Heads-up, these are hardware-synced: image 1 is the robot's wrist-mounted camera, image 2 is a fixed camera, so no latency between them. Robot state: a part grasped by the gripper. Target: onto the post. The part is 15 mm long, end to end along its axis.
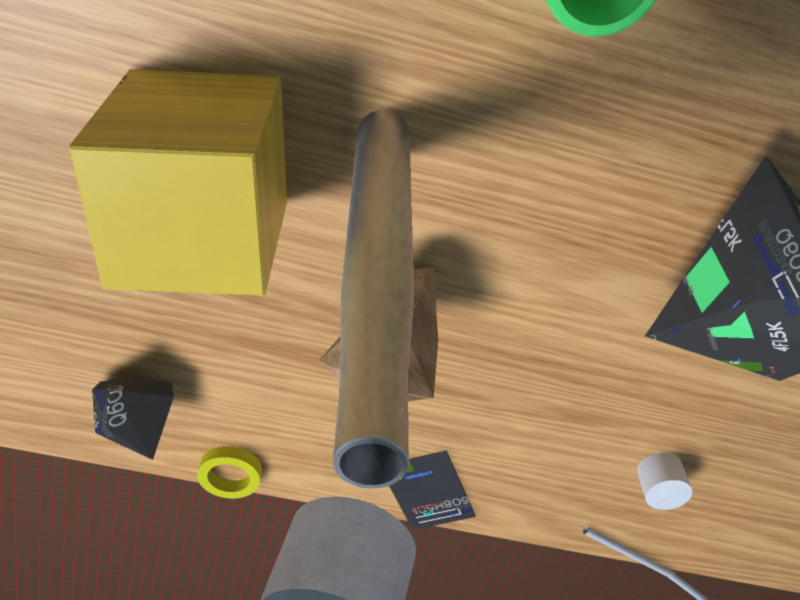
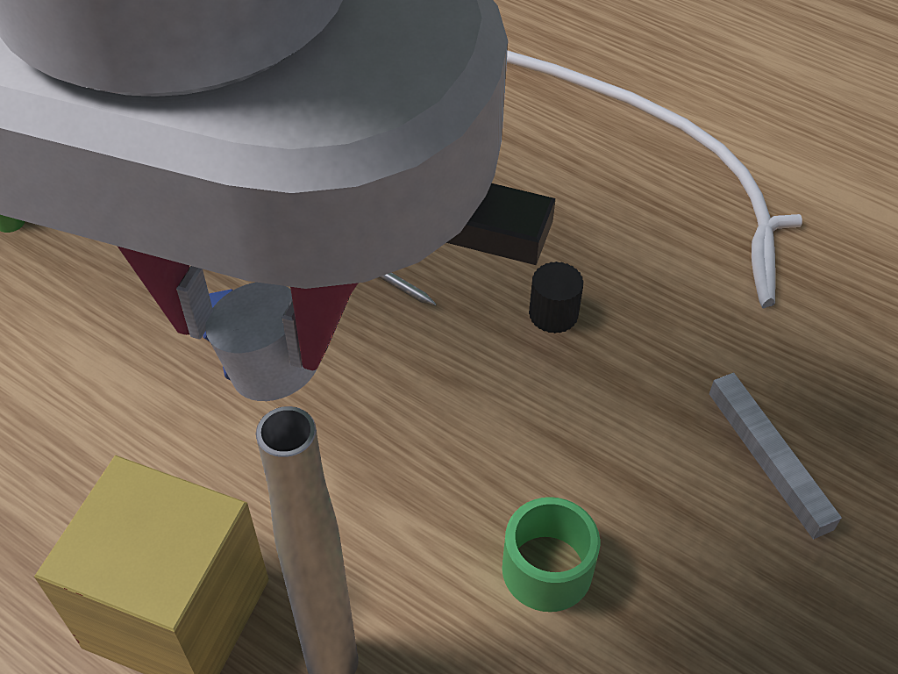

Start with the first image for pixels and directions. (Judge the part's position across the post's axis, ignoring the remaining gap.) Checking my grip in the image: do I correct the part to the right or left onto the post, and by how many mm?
Right, 2.1 mm

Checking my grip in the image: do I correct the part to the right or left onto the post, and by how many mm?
Right, 2.1 mm

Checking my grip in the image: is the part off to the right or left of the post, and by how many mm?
Left, 2.1 mm

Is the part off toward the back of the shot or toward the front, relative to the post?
Toward the front

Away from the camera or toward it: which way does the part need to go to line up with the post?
away

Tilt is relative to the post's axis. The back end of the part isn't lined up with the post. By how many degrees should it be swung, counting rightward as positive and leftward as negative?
+12°

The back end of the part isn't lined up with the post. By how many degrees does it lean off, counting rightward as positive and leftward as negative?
-12°
